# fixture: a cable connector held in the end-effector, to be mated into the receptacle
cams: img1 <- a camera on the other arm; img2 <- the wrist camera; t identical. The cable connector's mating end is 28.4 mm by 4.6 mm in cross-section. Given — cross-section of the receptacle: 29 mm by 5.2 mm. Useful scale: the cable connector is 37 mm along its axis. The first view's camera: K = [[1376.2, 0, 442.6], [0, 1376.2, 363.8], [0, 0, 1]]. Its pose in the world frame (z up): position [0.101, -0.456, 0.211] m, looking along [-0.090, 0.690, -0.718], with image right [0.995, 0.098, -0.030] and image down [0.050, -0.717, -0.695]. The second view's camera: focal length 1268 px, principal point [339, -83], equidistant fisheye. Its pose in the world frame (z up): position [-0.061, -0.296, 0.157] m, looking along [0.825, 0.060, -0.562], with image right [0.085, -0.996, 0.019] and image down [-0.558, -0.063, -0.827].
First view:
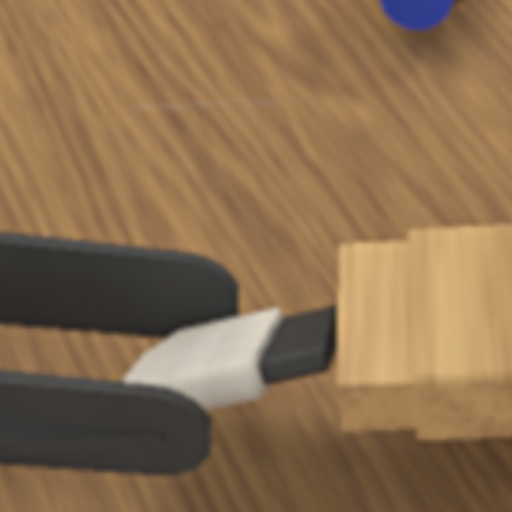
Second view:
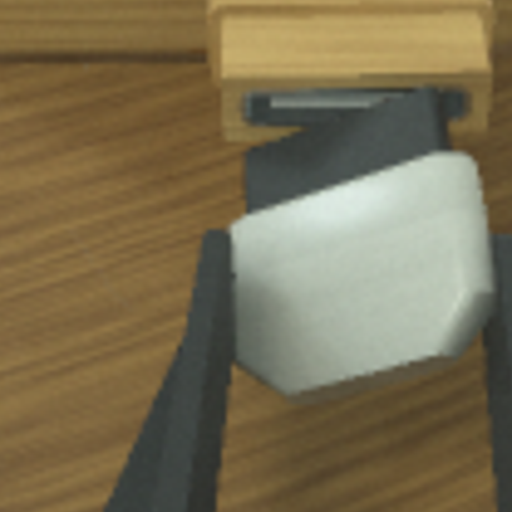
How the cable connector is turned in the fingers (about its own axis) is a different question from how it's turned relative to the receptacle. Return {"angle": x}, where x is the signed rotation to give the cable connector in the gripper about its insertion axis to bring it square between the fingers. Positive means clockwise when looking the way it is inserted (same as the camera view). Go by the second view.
{"angle": 26}
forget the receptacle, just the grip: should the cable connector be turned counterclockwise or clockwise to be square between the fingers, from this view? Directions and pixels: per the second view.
clockwise
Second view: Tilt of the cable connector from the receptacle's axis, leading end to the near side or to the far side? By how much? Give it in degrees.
Near side, 12°
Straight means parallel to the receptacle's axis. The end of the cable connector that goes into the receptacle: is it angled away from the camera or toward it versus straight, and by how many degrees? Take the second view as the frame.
Toward the camera, 12°
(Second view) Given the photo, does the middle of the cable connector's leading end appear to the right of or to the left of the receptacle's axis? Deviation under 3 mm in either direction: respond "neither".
neither
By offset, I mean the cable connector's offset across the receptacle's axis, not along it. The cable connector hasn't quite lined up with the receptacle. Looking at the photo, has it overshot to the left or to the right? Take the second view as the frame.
It has overshot to the left.
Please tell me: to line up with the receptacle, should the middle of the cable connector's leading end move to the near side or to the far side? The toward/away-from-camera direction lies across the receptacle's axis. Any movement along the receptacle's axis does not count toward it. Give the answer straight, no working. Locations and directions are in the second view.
Near side
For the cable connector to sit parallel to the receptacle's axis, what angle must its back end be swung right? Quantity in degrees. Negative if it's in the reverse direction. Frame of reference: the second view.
-1
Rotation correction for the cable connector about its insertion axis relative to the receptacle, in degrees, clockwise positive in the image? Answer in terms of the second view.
+28
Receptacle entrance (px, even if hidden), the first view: [341, 334]
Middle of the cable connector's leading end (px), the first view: [335, 335]
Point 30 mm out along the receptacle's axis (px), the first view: [168, 343]
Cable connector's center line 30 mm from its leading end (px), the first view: [173, 372]
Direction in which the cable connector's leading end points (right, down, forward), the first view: [0.97, -0.22, -0.11]
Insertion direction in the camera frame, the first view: [1.00, -0.05, 0.00]
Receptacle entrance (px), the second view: [356, 107]
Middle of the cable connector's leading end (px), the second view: [341, 126]
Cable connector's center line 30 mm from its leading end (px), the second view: [363, 329]
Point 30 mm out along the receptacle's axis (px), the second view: [372, 281]
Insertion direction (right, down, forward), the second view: [-0.05, -0.56, 0.83]
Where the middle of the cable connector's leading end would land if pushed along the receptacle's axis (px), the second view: [340, 119]
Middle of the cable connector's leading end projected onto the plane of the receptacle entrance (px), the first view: [342, 335]
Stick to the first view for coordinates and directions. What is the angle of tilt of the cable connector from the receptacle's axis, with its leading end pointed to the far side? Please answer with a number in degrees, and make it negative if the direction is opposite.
-7
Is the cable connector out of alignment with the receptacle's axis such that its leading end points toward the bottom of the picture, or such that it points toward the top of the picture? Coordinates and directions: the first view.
Up
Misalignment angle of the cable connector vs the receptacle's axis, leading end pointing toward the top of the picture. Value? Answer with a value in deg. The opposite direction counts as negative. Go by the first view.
10
